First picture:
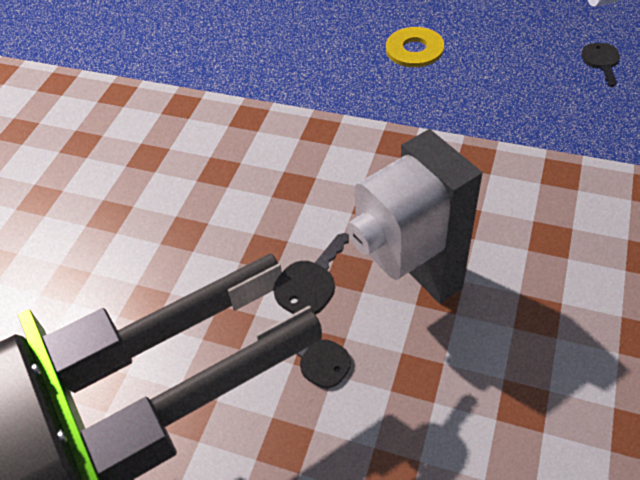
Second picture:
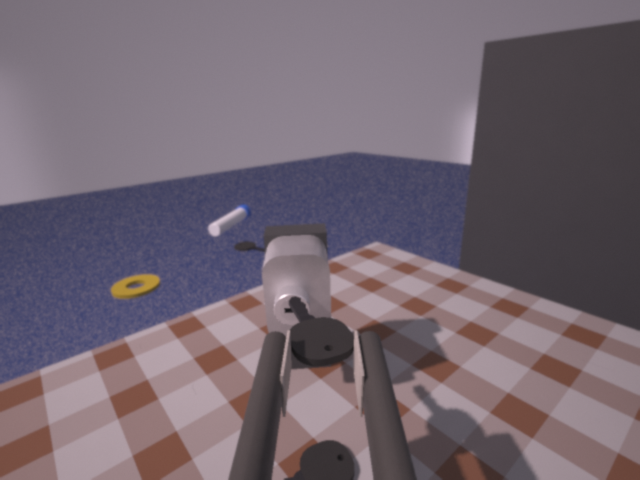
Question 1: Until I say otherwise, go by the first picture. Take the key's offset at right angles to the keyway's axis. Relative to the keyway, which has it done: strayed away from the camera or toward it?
toward

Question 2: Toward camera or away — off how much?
10.7 mm toward the camera.

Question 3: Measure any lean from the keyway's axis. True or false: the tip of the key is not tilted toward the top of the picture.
False

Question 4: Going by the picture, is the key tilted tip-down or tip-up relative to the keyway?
tip-up

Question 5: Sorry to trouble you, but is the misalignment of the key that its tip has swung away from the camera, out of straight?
Yes

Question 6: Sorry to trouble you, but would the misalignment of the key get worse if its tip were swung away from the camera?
Yes

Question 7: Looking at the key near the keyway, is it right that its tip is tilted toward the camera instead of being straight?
No

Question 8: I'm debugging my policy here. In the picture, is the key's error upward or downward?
Upward
